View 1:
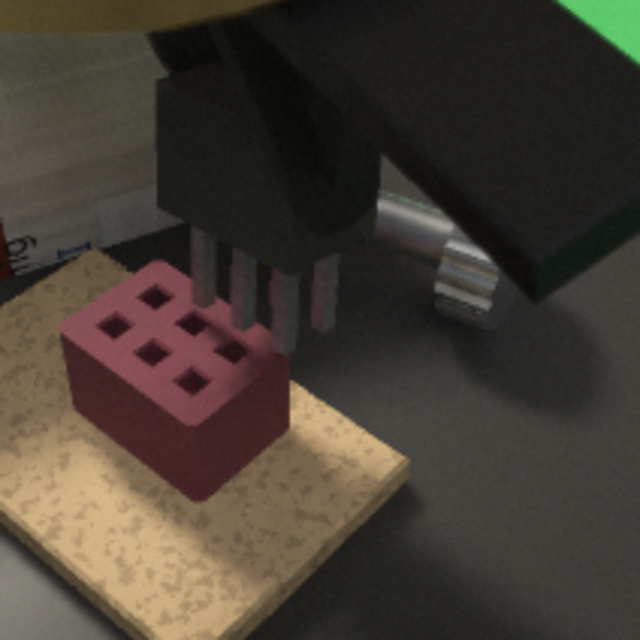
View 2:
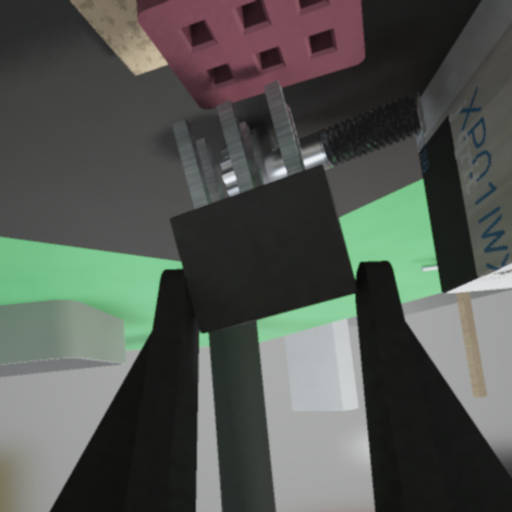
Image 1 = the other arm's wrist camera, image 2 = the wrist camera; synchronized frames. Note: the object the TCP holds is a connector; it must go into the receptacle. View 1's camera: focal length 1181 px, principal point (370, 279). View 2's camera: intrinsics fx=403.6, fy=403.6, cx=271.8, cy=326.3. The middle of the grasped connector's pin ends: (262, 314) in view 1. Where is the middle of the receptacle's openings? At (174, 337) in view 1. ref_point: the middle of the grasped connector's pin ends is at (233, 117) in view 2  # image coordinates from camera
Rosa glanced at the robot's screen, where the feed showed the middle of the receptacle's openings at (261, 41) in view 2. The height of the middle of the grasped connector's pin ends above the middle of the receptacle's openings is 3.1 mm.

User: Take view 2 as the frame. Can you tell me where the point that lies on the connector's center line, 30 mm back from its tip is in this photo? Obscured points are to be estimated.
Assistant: (279, 287)
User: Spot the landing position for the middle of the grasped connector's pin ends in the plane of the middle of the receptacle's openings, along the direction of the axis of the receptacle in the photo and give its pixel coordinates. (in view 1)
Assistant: (262, 329)
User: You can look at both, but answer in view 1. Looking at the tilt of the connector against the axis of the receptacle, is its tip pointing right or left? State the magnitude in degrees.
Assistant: left, 3°
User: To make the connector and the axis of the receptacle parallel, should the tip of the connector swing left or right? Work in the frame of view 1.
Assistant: right
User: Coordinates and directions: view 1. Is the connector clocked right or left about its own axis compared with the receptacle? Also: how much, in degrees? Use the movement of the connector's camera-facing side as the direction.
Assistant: left, 1°
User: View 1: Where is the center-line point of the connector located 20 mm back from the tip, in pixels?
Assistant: (266, 190)
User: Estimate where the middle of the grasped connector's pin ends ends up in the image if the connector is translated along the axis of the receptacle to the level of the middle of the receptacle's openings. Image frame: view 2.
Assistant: (232, 100)
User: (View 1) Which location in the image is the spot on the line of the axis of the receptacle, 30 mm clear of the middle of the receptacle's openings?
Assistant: (158, 173)
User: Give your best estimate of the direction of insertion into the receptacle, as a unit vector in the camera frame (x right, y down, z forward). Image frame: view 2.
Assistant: [-0.10, -0.99, 0.13]
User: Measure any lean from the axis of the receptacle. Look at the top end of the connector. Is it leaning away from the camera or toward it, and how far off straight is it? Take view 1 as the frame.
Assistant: Away from the camera, 12 degrees
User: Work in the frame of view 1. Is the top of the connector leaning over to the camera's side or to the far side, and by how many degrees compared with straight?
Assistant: To the far side, 12 degrees.
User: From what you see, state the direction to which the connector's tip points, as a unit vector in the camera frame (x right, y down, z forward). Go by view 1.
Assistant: [-0.08, 0.85, 0.52]
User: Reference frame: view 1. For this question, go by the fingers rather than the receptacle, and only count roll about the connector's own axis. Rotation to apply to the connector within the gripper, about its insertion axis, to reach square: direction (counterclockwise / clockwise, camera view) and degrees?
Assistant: clockwise, 13°
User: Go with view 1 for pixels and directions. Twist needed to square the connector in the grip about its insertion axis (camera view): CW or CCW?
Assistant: CW
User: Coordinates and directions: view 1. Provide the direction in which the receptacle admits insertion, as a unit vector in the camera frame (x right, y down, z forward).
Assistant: [-0.05, 0.72, 0.69]
